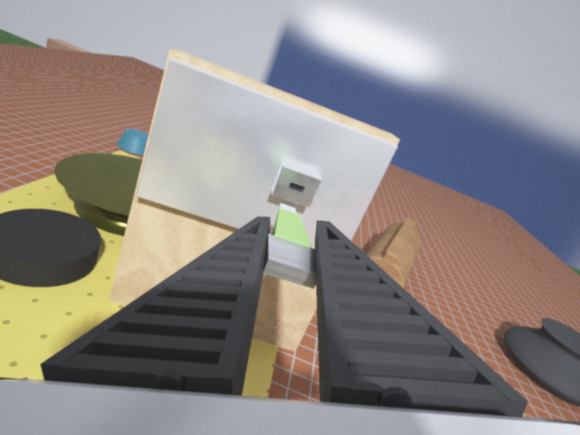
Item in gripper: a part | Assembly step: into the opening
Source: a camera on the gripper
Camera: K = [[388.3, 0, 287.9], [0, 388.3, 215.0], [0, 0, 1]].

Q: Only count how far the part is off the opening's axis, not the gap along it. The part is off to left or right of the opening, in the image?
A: Left
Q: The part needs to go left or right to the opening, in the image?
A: Right
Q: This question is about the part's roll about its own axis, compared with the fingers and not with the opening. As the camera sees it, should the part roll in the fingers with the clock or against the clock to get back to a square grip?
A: against the clock
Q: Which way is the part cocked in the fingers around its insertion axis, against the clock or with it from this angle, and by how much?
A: With the clock, 17°
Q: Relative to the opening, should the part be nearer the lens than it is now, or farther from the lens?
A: Nearer
